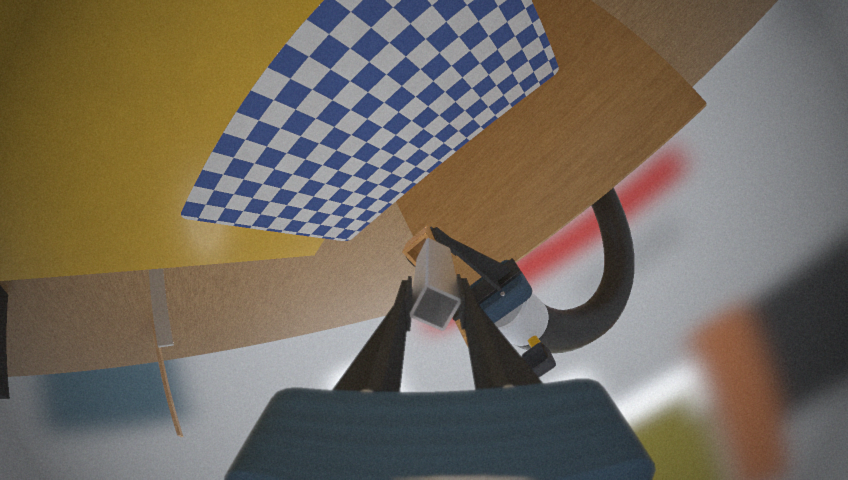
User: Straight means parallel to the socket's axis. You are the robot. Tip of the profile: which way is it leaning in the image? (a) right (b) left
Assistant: b
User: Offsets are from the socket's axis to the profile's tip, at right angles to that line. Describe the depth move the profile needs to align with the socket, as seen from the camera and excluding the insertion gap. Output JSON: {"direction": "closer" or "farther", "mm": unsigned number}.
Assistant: {"direction": "farther", "mm": 12}
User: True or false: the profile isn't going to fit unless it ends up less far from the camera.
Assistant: False
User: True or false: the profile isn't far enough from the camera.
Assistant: True
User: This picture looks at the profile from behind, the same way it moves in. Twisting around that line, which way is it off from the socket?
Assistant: Counterclockwise.
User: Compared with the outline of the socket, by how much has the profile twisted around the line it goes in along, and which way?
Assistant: Anticlockwise, 22°.
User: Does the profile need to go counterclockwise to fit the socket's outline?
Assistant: No
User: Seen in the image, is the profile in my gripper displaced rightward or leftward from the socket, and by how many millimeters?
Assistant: Rightward, 7 mm
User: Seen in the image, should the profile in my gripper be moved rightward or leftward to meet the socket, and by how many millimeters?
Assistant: Leftward, 7 mm
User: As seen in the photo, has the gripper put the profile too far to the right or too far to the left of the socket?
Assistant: It has put it too far to the right.
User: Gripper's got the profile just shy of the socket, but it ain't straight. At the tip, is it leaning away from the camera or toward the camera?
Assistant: Away
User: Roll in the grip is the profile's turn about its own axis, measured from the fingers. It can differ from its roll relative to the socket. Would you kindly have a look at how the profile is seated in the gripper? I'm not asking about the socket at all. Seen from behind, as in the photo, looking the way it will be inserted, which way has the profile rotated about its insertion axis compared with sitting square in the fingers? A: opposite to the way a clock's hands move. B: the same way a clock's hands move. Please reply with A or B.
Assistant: B
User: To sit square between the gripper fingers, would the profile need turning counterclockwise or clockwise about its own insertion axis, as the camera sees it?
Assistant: Counterclockwise
